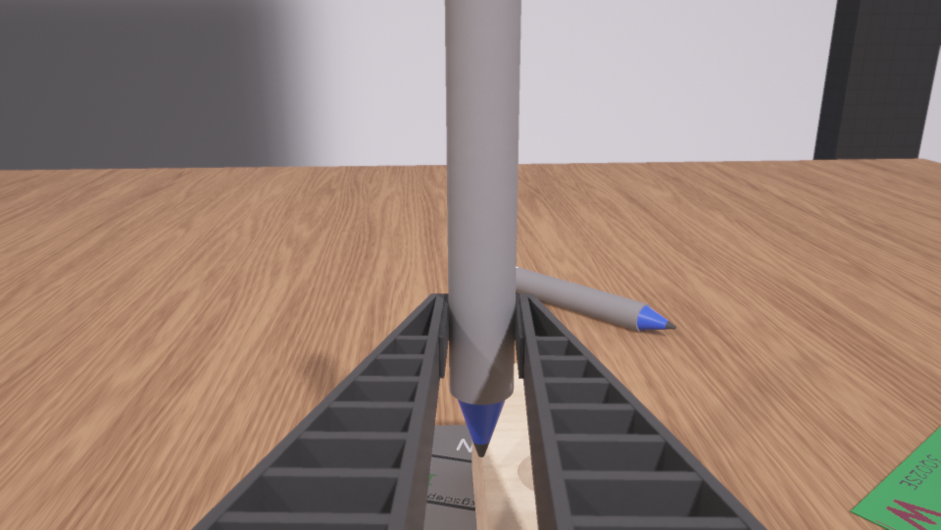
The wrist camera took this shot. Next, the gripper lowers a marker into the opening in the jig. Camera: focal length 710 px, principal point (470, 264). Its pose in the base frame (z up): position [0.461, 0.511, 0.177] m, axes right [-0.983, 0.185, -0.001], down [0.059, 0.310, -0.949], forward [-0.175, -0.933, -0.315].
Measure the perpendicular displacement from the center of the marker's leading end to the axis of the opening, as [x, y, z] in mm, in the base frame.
[-17.5, 1.4, 0.0]
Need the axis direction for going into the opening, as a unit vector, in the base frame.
[0.00, 0.00, -1.00]
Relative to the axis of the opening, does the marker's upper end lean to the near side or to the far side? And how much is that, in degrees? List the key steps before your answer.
If it were straight, the marker would be seen about 57° from end-on
It's seen about 57° from end-on
Its upper end leans 57 - 57 = 0°
Answer: 0°
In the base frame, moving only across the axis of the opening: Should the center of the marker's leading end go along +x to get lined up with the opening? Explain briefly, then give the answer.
Move right ≈ 17.3 mm, along [-0.96, 0.26, 0.00]
Move to the far side ≈ 3.3 mm, along [-0.26, -0.96, 0.00]
x: 17.3 × -0.96 + 3.3 × -0.26 = -17.5 mm
Answer: No
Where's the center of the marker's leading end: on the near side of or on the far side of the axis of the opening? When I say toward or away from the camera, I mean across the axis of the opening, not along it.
Near side
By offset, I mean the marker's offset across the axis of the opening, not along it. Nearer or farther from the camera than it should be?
nearer
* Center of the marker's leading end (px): (481, 455)
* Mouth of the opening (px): (557, 472)
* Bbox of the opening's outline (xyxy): [517, 450, 598, 498]
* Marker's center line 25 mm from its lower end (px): (481, 353)
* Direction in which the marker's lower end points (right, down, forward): [0.00, 0.95, 0.31]
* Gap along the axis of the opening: 5.8 mm
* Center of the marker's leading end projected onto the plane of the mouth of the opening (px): (481, 477)
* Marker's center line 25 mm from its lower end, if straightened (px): (481, 353)
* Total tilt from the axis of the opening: 0°
